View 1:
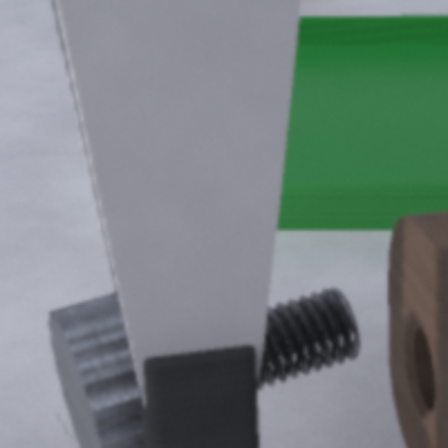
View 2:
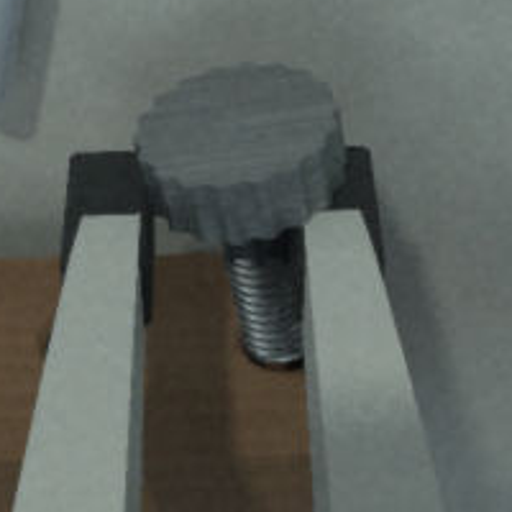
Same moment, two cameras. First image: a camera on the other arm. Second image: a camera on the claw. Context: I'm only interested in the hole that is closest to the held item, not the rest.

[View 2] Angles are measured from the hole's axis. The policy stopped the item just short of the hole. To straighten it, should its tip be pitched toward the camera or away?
Its tip should be pitched away from the camera.
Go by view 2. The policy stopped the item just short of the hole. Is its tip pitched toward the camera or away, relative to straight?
Its tip is pitched toward the camera.
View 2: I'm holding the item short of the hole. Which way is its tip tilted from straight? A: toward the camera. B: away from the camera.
A
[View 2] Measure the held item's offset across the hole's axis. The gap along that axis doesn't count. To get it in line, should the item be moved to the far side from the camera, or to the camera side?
To the far side from the camera, 8.6 mm.
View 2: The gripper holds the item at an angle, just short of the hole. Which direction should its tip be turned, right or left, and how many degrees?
Left, 10 degrees
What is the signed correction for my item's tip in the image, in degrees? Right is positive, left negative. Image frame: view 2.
-10°
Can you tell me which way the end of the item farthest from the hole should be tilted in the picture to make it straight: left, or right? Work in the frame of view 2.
Right
